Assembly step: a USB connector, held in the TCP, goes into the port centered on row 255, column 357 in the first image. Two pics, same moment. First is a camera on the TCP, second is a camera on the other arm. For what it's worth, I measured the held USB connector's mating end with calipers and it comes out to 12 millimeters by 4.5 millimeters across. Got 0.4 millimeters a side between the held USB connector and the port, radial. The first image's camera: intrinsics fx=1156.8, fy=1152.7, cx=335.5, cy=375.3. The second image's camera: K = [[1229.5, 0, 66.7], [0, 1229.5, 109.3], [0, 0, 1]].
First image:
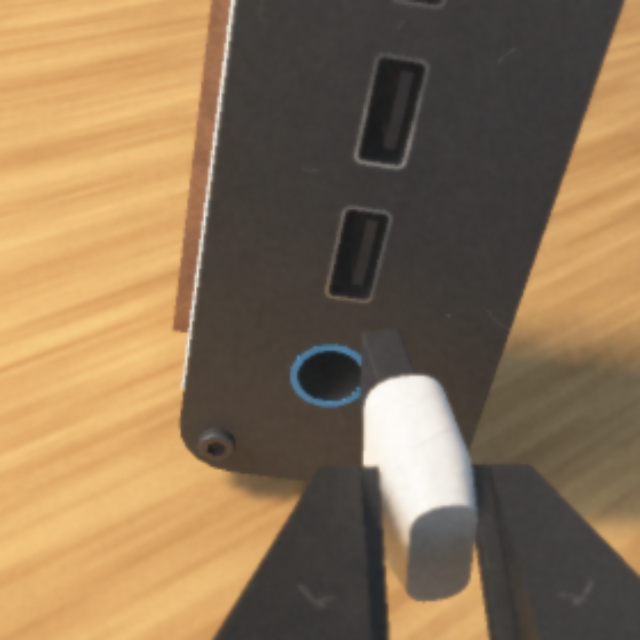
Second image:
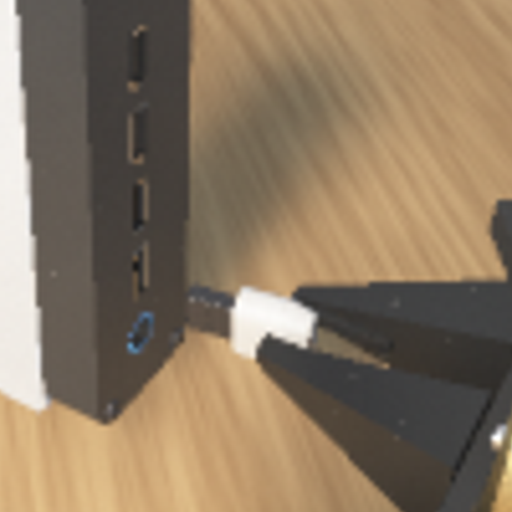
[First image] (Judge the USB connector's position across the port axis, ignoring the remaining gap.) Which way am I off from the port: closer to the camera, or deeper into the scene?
Deeper into the scene.
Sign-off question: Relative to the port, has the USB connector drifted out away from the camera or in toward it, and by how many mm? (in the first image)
Out away from the camera, 9 mm
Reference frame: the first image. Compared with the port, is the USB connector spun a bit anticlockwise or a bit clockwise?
anticlockwise
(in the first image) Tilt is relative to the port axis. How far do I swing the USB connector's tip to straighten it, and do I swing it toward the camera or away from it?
3°, away from the camera
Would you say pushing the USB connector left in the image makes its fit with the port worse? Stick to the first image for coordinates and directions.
No
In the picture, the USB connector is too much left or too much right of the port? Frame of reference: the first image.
Too much right
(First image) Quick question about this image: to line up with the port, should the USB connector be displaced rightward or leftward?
It should be displaced leftward.
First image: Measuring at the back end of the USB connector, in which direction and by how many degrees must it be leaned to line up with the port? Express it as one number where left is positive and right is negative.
+10°
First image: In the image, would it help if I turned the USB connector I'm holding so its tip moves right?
Yes
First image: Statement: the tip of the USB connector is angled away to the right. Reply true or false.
false
